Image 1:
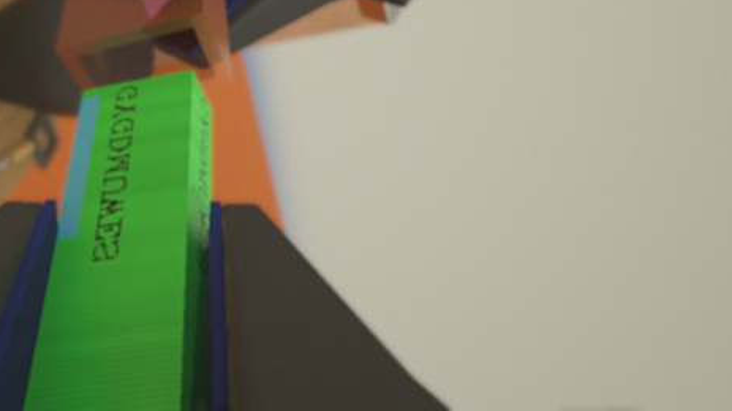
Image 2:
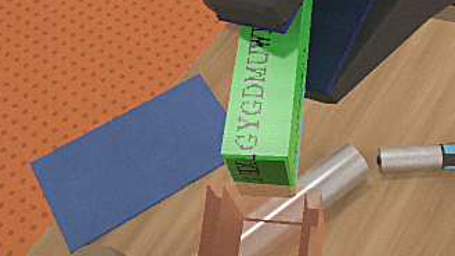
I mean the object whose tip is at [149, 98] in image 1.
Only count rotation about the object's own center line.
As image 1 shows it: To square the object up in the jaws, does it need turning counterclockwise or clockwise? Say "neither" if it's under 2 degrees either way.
Clockwise
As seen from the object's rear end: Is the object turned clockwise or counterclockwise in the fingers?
Counterclockwise
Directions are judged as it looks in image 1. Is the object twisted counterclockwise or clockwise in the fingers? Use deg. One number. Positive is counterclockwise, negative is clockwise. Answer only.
19
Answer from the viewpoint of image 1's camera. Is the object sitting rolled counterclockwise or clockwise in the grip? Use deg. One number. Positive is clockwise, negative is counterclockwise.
-19
